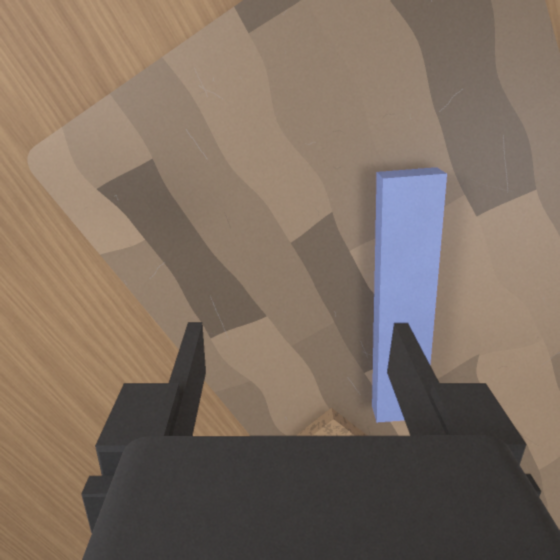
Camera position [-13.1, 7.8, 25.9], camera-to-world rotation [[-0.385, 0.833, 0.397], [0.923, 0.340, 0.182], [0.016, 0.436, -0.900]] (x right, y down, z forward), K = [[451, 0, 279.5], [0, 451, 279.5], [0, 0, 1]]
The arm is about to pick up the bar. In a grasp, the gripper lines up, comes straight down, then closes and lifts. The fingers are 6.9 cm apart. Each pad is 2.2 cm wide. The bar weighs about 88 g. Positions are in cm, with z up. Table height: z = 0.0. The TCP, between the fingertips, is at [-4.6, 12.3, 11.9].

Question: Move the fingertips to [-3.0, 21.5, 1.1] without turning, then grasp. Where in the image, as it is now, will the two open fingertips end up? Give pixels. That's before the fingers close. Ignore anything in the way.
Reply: [356, 315] and [463, 315]

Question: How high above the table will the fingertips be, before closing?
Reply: 1.1 cm

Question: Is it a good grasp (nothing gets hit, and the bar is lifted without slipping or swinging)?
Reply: Yes.
